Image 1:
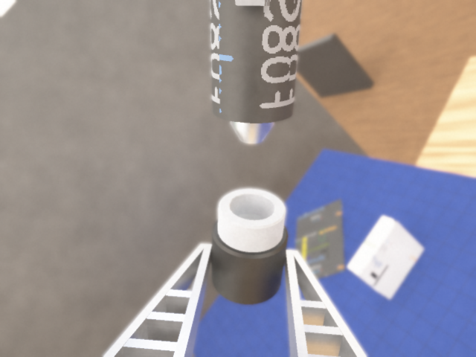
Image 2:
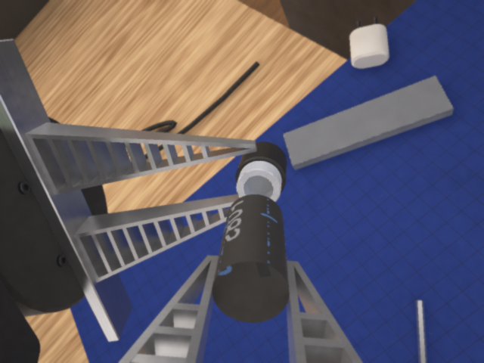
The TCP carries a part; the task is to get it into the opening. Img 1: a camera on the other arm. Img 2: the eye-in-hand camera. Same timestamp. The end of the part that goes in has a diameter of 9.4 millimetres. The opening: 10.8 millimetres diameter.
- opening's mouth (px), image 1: (252, 205)
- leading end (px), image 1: (251, 139)
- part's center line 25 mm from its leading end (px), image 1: (255, 12)
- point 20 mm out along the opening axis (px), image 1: (258, 127)
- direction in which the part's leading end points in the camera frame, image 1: [-0.01, 0.90, 0.43]
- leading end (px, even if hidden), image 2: (255, 209)
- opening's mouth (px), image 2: (258, 189)
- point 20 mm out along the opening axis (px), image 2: (251, 219)
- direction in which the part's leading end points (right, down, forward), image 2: [0.06, -0.40, 0.91]
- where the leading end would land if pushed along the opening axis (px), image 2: (260, 185)
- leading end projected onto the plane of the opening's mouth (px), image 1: (246, 202)

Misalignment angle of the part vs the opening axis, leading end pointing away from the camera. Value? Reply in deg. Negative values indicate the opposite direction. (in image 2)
4.1

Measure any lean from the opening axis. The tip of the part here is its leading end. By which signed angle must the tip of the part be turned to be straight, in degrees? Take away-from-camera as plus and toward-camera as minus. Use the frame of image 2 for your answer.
-4.1°

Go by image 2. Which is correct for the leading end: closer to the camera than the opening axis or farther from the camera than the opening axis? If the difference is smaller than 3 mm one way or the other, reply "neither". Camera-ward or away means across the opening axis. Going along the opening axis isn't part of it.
neither

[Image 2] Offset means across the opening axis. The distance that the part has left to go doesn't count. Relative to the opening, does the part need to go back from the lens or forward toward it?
Back from the lens, 1.7 mm.

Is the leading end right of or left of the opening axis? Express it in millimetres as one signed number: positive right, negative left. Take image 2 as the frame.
0.5

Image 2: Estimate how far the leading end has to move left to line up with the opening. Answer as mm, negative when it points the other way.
0.5

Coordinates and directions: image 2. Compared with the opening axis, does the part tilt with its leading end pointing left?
yes

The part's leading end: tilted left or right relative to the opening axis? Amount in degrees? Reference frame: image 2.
left, 3.9 degrees
